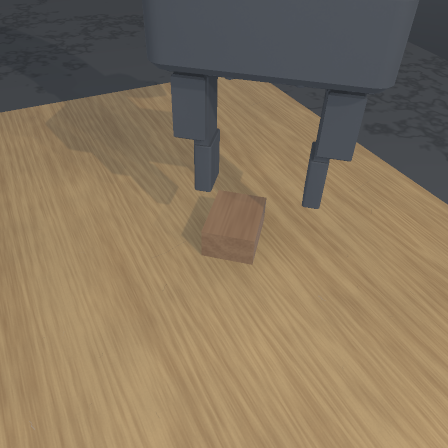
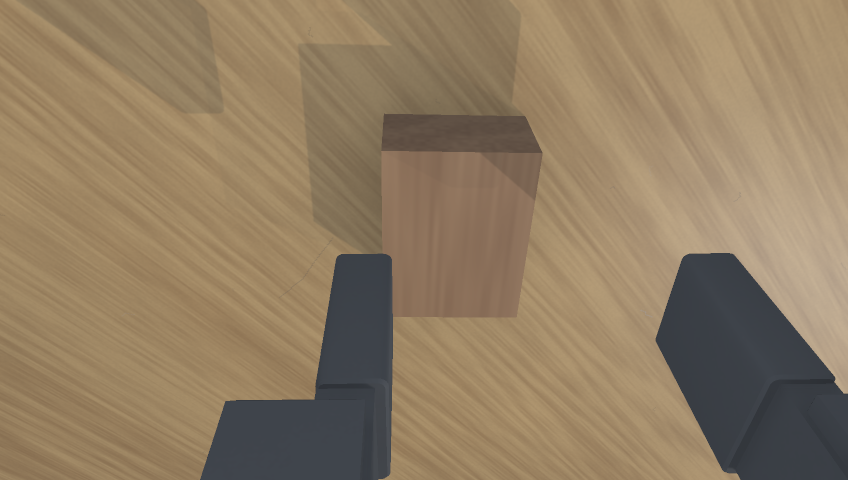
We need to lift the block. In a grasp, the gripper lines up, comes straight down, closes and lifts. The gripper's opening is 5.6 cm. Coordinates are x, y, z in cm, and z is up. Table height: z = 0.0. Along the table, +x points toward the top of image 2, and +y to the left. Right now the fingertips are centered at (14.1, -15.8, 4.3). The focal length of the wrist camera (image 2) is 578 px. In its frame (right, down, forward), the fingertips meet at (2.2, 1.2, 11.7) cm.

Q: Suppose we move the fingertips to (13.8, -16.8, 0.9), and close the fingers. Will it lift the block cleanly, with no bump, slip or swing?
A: No.

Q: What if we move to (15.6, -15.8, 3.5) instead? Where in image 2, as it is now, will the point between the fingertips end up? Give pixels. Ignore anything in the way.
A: (531, 217)
